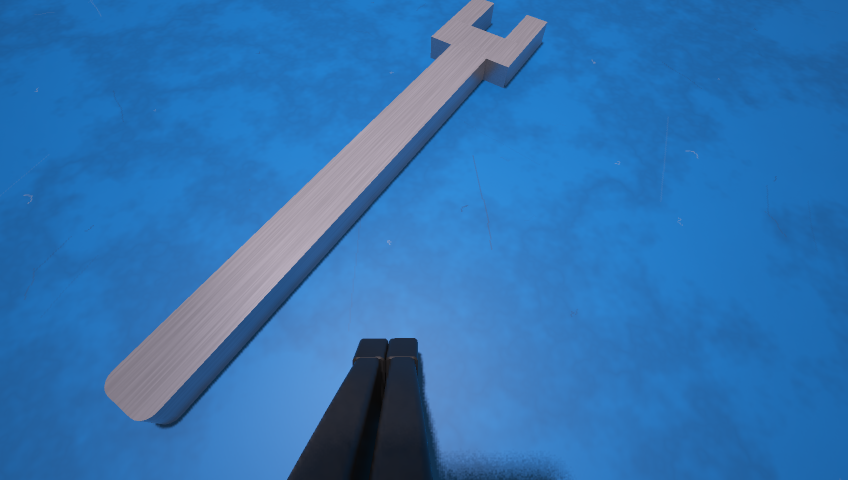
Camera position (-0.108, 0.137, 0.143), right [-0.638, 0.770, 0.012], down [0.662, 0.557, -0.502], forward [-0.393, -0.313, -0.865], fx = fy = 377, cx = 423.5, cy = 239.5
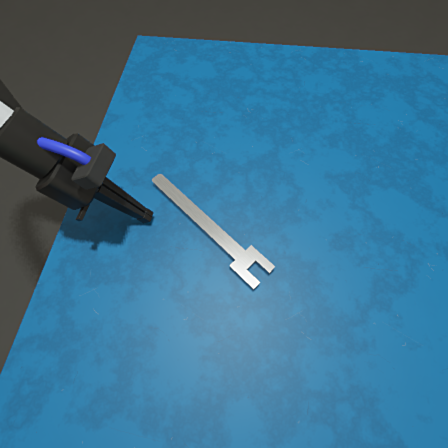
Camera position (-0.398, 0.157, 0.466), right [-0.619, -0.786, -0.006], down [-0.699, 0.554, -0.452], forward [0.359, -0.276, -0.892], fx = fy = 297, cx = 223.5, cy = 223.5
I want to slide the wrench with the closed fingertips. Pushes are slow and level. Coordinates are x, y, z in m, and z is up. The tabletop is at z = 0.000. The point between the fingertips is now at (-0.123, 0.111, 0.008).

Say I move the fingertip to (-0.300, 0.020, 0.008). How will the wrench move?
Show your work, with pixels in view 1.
The push goes from (389, 366) to (474, 35).
In view 1, it goes mostly up.
The center of mass is at (395, 136).
The push's line passes right of the center of mass.
Pushing up, right of the center of mass, turns it counterclockwise.
Answer: It slides, and turns counterclockwise by about 10° (seen from above).
